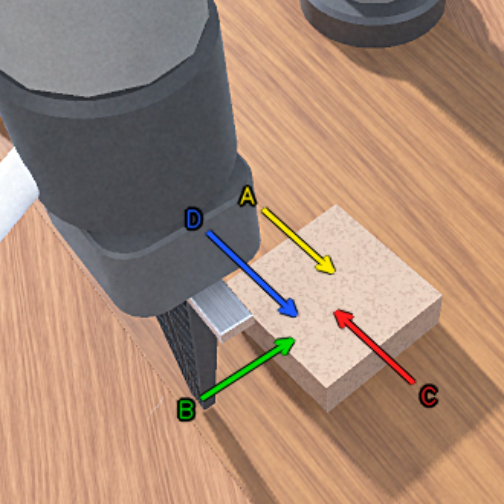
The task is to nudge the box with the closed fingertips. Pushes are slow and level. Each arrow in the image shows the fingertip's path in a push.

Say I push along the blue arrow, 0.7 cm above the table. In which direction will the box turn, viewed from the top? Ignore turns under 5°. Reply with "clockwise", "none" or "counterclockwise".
counterclockwise
